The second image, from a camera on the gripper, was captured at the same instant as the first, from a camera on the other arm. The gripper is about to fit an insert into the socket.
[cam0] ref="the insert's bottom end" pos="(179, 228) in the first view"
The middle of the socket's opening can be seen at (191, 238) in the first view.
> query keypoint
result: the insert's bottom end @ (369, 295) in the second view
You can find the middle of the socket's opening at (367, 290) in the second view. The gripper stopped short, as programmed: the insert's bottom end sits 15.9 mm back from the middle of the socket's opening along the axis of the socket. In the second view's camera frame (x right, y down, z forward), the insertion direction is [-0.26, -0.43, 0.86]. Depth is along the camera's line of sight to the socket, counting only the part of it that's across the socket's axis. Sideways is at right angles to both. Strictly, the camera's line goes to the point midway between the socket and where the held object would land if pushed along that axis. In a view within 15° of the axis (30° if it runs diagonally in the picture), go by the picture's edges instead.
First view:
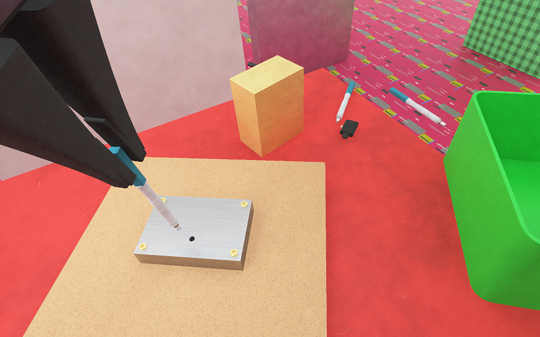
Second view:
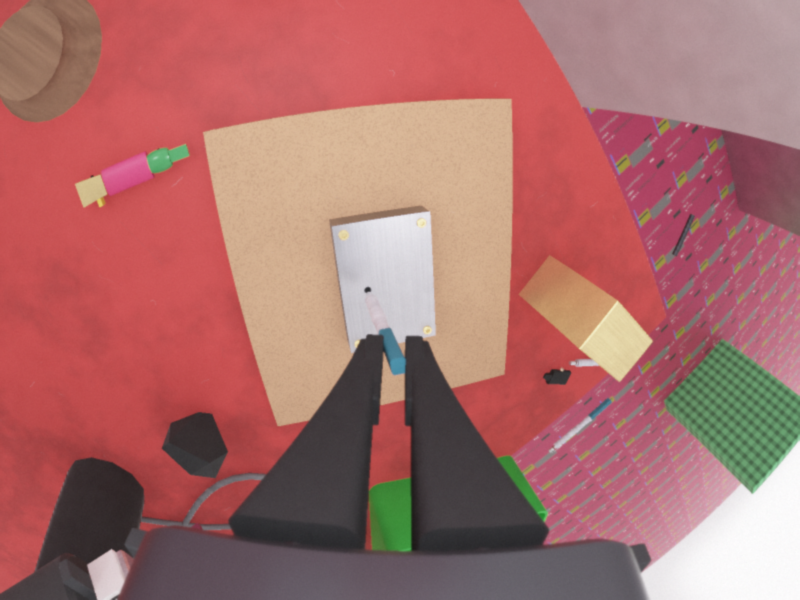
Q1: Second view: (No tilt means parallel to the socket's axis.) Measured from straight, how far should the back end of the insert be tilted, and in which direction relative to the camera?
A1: 8°, away from the camera

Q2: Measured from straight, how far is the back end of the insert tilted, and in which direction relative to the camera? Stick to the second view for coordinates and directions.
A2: 8°, toward the camera

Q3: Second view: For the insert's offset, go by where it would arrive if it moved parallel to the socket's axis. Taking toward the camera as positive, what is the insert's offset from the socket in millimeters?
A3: 5 mm

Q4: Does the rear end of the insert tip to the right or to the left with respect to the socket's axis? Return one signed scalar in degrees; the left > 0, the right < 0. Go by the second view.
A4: 1

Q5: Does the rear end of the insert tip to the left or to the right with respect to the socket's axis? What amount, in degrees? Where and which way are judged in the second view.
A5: 1° left
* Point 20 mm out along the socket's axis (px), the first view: (184, 223)
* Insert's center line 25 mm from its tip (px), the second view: (375, 311)
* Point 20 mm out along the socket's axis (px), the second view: (375, 305)
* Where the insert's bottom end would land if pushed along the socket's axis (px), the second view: (363, 283)
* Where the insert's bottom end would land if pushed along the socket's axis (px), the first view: (185, 240)
